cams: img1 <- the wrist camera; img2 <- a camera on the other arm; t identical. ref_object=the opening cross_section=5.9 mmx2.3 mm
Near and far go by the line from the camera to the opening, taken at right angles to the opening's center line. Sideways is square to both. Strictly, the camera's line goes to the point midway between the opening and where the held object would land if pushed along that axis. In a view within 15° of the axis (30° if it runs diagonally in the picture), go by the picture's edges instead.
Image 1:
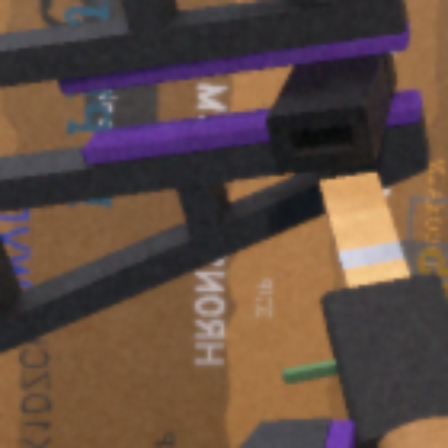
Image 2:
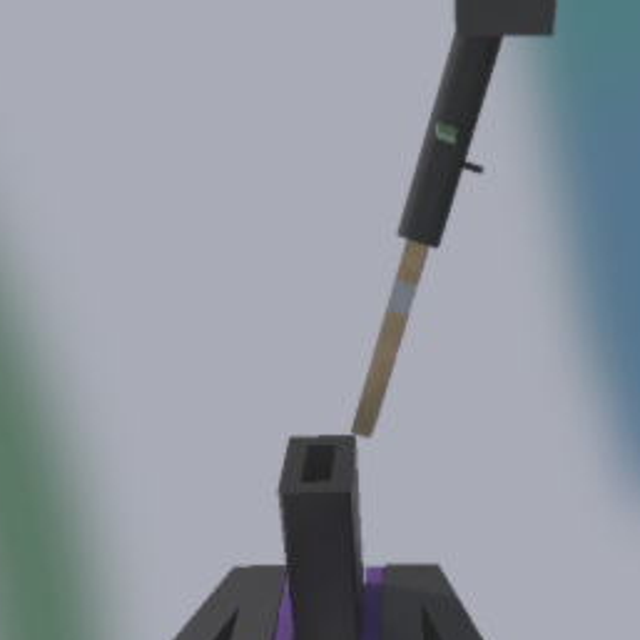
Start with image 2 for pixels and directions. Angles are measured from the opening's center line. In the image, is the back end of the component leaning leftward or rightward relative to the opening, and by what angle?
Rightward, 19°

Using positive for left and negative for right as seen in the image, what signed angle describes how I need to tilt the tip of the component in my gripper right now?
-19°

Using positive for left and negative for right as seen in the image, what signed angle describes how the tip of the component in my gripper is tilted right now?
19°

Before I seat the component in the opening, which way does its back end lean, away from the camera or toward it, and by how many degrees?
Away from the camera, by 13 degrees.

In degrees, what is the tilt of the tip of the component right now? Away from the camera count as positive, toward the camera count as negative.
-13°

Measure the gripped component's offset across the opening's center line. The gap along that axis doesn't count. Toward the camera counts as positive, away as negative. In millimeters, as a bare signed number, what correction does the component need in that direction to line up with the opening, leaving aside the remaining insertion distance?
2

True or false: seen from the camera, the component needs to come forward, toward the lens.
True

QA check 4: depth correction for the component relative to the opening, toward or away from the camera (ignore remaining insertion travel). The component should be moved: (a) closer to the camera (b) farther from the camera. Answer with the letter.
a

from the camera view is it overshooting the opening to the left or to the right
to the right

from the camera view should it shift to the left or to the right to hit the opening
to the left

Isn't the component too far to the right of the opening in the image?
Yes
